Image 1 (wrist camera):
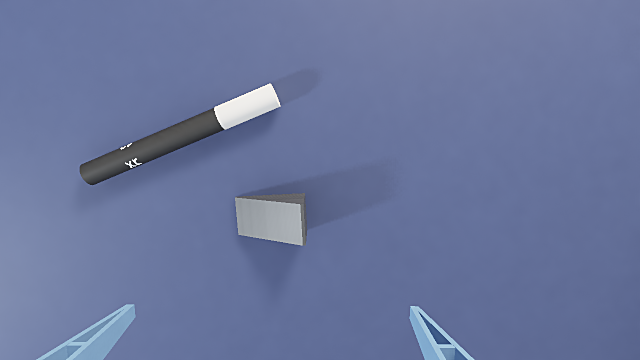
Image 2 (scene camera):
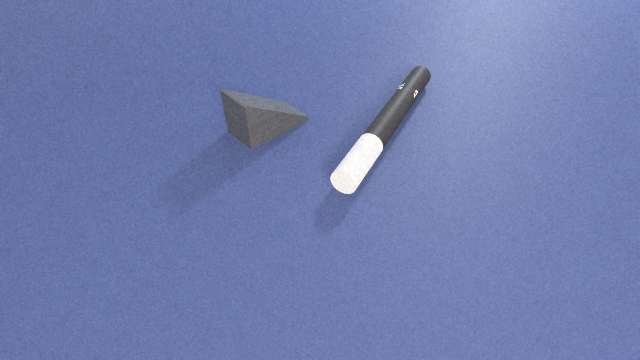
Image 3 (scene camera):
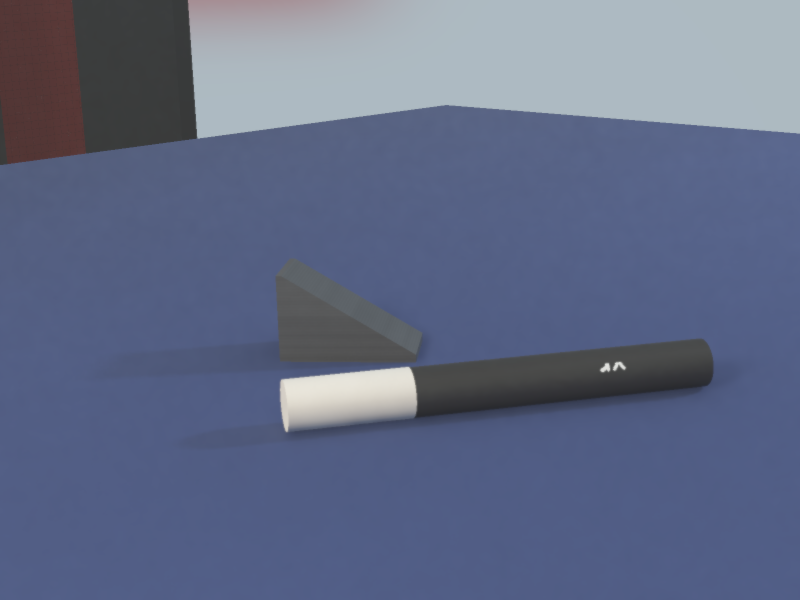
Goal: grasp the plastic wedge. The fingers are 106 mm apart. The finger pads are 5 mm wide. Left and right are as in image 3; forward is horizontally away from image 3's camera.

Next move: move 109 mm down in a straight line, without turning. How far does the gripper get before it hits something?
All the way
